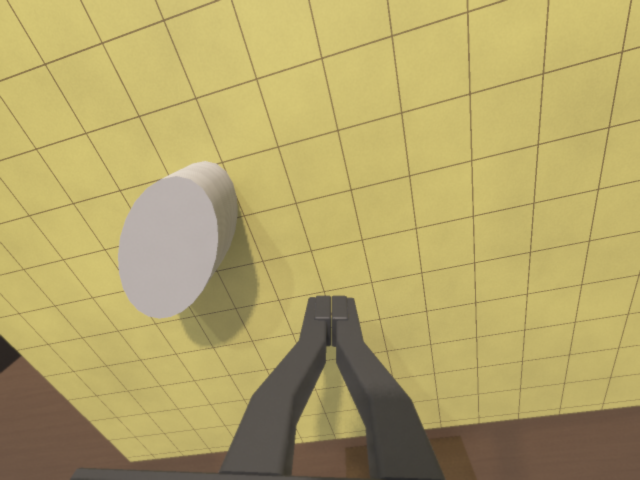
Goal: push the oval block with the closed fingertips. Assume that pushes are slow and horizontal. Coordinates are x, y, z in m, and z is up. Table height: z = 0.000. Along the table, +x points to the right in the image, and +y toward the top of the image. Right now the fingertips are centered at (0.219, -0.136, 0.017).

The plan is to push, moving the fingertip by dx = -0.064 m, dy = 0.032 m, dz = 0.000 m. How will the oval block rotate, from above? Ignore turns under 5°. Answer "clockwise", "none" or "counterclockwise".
none

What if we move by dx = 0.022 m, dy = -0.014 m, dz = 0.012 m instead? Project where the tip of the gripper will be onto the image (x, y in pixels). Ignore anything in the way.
(377, 350)
